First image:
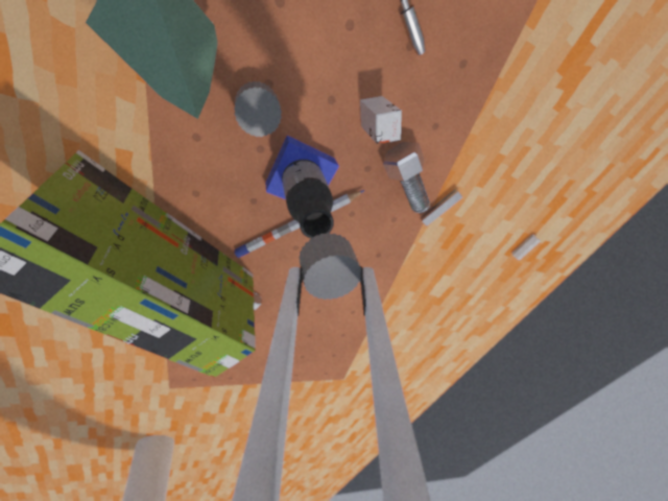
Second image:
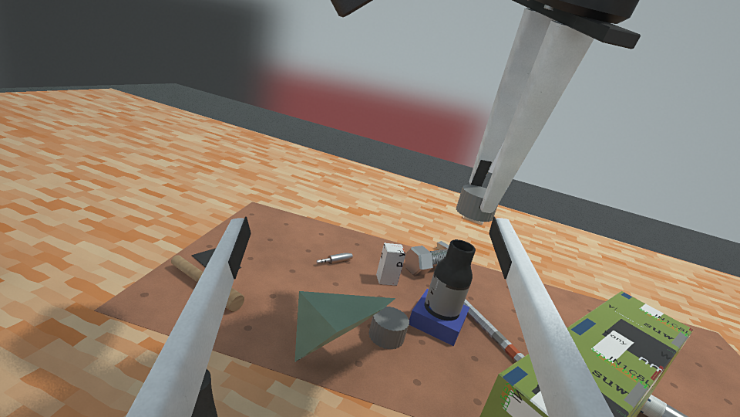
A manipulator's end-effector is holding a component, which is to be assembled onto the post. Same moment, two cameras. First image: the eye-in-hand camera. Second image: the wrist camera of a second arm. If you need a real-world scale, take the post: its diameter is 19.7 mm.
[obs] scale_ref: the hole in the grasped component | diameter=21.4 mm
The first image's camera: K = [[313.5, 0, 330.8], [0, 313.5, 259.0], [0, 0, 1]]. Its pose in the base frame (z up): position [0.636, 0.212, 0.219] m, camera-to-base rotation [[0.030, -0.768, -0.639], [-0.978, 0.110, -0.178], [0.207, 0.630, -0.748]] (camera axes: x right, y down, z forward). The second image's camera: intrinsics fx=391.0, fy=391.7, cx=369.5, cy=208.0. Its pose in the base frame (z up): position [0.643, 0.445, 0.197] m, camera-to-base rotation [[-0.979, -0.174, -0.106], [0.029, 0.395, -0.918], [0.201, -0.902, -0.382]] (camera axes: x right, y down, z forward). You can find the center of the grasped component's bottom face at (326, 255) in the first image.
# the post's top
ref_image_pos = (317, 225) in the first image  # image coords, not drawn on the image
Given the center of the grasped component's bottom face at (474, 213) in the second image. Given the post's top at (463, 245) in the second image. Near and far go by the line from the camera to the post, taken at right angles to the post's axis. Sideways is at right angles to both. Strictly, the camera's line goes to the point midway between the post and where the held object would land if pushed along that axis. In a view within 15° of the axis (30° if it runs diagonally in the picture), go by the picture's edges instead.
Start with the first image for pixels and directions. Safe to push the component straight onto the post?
Yes. It's lined up and straight, so slide it straight on.

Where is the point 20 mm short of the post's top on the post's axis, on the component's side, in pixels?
(323, 246)

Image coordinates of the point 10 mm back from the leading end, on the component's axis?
(330, 268)

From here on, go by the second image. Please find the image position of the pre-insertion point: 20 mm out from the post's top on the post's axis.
(470, 222)

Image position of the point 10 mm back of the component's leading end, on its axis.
(478, 201)

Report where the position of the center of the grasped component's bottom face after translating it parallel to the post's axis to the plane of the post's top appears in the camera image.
(463, 245)

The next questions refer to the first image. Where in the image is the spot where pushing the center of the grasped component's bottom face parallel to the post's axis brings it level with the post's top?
(316, 225)
